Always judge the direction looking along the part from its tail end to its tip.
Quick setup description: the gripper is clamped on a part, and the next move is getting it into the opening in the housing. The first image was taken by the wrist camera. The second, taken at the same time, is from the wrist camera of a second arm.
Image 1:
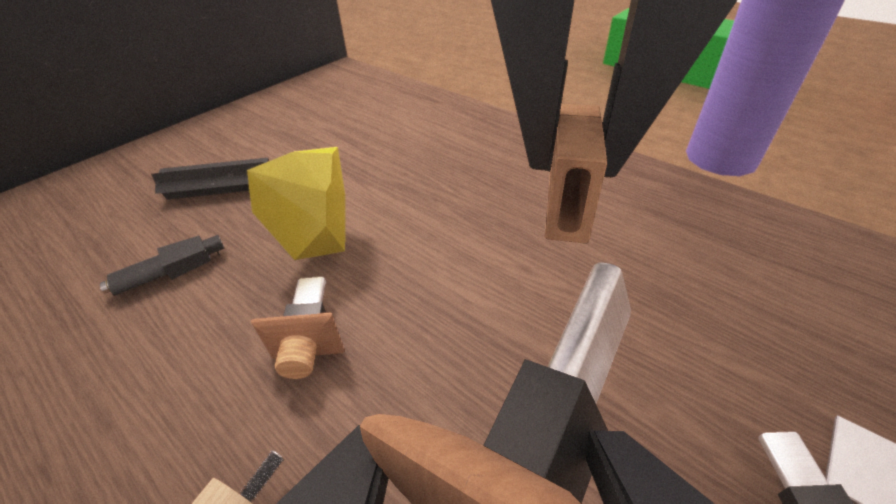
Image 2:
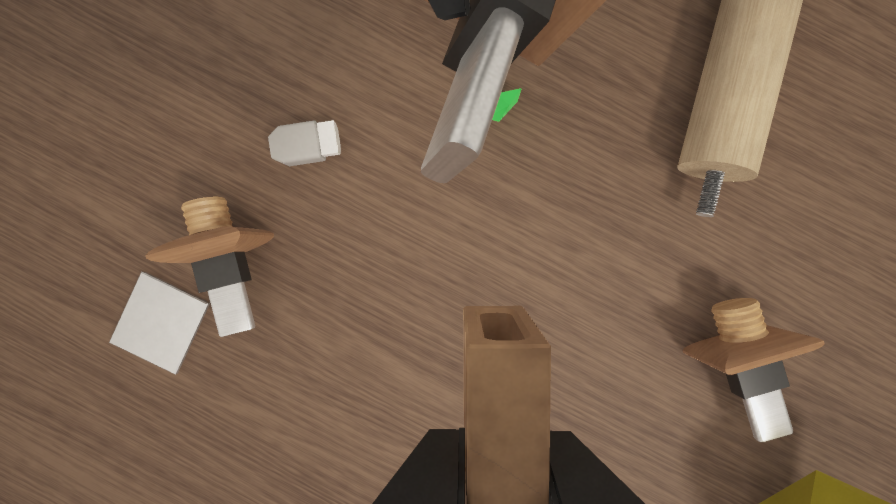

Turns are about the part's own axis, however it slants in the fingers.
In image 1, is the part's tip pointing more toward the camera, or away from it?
away
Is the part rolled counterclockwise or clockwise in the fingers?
counterclockwise
